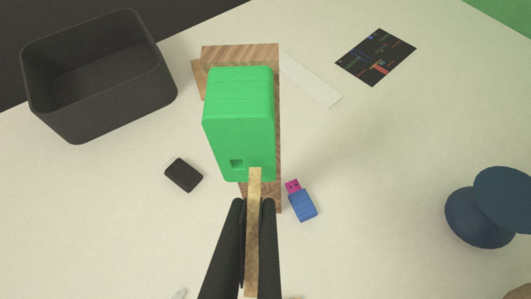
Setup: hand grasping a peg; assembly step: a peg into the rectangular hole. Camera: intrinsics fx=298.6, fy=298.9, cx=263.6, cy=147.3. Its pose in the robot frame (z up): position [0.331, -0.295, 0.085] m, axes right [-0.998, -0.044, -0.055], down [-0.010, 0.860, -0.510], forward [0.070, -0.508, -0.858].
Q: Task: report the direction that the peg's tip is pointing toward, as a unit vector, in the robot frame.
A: [0.02, -1.00, 0.08]
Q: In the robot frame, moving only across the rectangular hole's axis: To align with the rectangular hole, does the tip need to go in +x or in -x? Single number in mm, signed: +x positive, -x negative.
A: 8.0
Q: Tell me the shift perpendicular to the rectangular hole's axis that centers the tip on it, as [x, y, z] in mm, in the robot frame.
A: [8.0, 0.3, -0.3]
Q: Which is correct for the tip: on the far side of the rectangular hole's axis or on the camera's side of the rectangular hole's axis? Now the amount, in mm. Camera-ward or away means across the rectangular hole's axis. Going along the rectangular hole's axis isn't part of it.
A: camera's side, 1.3 mm
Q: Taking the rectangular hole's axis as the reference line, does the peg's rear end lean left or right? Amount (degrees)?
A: 0°
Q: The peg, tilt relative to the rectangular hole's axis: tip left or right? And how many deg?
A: 0°
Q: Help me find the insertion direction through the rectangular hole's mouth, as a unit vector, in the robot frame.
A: [0.03, -1.00, 0.00]
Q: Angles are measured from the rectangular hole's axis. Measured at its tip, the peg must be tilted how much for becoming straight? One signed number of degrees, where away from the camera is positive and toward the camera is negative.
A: +5°
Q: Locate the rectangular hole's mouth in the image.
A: (237, 164)
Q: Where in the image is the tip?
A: (255, 170)
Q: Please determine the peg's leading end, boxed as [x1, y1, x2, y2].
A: [249, 167, 261, 174]
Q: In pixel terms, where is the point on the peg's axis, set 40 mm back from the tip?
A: (252, 271)
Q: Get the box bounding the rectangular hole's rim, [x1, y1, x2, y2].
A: [229, 159, 245, 169]
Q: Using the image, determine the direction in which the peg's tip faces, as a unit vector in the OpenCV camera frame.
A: [0.02, -0.90, 0.44]
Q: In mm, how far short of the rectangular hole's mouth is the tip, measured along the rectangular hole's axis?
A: 3.2 mm
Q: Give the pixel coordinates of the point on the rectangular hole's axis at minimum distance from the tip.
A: (237, 171)
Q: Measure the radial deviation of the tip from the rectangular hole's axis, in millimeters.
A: 8.0 mm
